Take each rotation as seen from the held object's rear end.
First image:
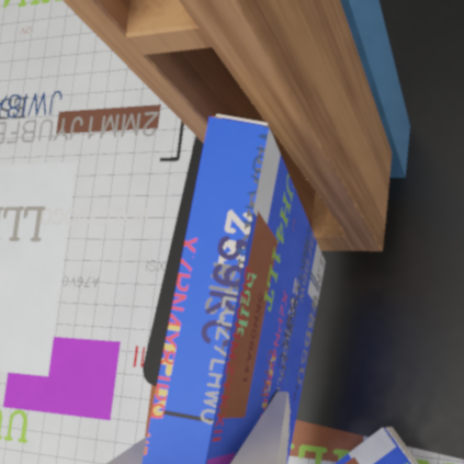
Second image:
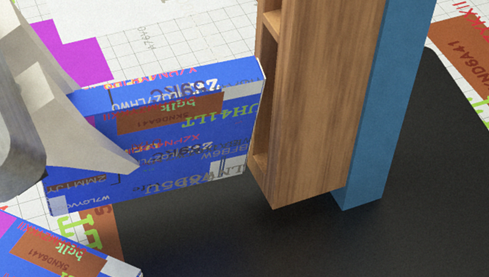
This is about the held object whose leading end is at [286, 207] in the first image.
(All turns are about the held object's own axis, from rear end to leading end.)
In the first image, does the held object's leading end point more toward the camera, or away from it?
away
